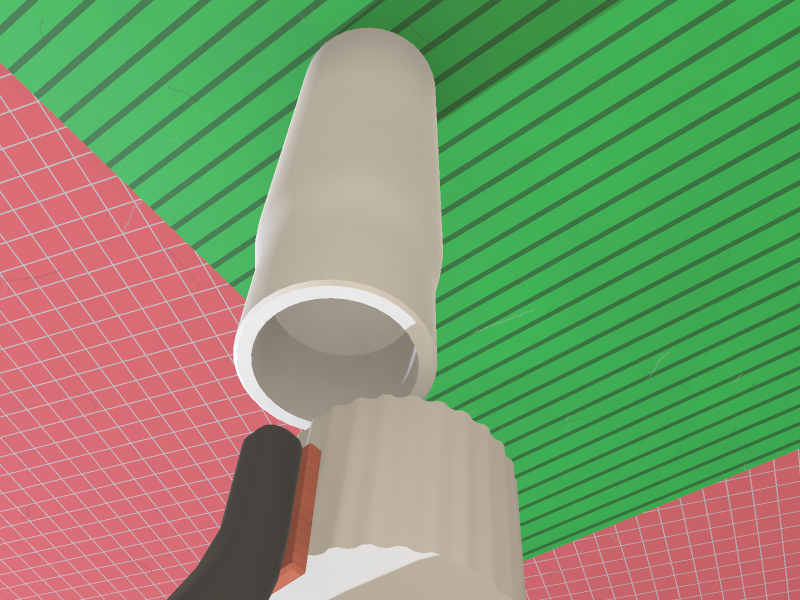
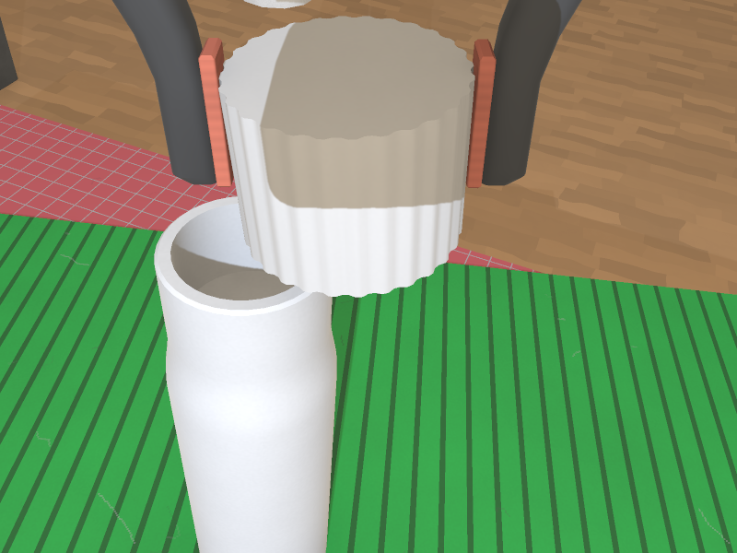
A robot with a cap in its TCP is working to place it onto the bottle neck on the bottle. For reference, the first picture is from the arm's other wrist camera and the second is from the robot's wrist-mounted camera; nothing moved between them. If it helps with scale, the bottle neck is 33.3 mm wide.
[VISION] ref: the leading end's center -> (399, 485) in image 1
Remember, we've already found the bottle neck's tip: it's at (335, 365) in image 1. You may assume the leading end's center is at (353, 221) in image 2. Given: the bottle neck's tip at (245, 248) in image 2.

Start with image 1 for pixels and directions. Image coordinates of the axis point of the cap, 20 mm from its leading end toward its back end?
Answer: (390, 587)

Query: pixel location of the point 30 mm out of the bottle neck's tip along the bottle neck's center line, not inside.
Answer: (316, 514)

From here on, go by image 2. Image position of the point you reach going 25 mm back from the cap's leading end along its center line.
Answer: (347, 93)

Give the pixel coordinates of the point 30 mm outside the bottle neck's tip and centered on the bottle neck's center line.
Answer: (236, 107)

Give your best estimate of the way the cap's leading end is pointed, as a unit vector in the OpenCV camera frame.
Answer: [0.02, 0.73, 0.68]

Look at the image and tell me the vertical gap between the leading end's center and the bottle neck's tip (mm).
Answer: 10.4 mm

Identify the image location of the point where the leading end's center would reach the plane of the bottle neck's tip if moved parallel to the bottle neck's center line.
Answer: (350, 264)

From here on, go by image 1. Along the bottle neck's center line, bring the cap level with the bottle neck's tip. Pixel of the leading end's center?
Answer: (400, 439)

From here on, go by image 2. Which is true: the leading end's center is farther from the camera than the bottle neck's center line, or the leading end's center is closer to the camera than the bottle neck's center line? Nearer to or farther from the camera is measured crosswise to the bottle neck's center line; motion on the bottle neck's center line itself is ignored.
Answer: closer

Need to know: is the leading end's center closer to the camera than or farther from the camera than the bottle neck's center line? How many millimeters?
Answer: closer, 4.3 mm

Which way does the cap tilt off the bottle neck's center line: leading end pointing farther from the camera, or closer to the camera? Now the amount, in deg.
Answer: closer, 1°

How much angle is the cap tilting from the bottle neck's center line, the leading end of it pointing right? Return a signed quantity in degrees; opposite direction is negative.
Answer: +5

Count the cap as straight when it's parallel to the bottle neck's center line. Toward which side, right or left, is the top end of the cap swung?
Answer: left

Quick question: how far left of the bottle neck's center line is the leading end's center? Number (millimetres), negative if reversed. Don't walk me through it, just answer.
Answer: -19.4

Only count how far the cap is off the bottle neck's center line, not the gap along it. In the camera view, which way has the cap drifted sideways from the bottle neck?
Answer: To the right
